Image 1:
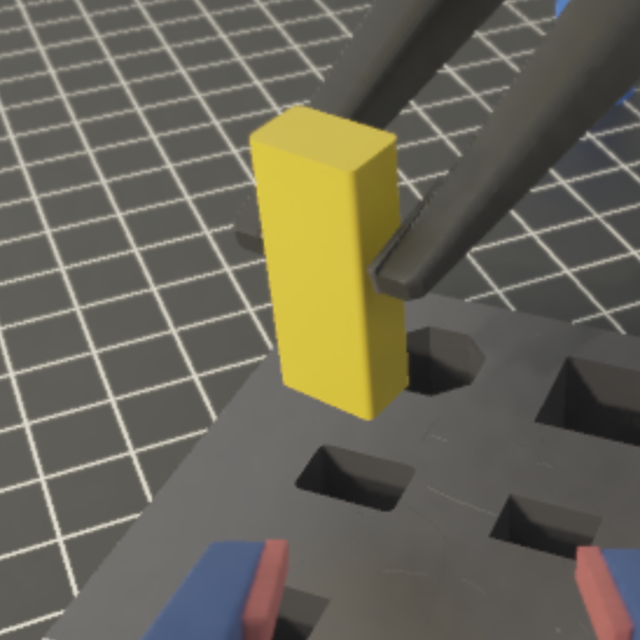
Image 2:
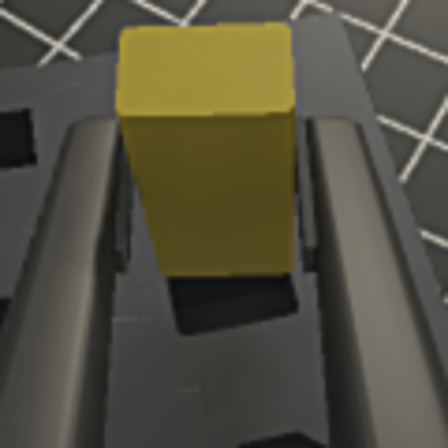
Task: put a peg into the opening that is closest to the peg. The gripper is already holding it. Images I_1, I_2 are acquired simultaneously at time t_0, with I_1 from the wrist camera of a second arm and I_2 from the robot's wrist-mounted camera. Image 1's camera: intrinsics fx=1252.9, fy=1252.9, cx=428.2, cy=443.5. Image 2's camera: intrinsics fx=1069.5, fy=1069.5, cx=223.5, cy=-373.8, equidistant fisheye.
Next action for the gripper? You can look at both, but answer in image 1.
Roll the peg 12° anticlockwise, as seen from its rear end. Then push it straight in.
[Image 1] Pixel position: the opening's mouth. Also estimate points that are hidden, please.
(355, 477)
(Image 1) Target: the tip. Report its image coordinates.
(345, 382)
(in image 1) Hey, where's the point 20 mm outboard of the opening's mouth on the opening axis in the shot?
(346, 387)
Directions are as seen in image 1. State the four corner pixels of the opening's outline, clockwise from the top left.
(321, 443), (418, 467), (391, 513), (291, 486)
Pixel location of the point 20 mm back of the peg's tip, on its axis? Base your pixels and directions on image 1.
(336, 280)
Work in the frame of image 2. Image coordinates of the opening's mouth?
(231, 292)
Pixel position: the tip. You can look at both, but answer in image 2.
(226, 238)
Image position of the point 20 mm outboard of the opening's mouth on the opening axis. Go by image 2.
(226, 242)
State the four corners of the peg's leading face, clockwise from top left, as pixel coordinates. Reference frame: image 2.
(160, 203), (291, 200), (295, 272), (158, 276)
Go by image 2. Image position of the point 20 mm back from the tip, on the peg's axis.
(217, 173)
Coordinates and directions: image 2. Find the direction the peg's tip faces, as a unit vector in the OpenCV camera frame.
[0.05, 0.83, 0.55]
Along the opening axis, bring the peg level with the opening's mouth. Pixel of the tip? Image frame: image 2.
(231, 291)
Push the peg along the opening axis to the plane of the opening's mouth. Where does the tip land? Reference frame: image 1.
(354, 477)
